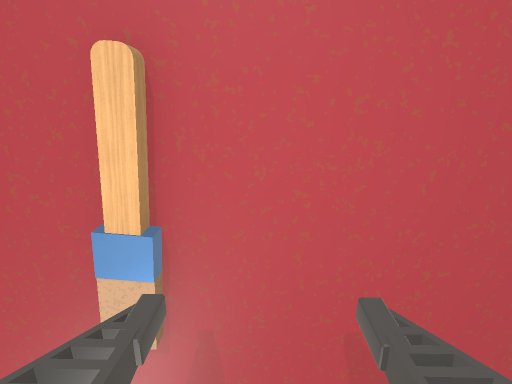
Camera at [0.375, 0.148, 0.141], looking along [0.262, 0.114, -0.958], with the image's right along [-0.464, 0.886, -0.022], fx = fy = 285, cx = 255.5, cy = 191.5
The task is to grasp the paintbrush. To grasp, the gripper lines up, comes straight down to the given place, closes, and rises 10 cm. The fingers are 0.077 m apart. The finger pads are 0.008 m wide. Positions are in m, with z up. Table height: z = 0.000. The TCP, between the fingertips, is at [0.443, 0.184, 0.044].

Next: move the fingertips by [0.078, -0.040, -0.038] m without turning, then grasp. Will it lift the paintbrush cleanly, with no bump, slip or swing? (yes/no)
yes

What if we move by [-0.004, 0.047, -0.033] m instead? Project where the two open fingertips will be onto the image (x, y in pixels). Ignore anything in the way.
[270, 293] and [415, 295]

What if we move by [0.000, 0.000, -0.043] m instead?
[191, 252] and [331, 254]

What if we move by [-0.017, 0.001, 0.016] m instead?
[173, 300] and [404, 304]
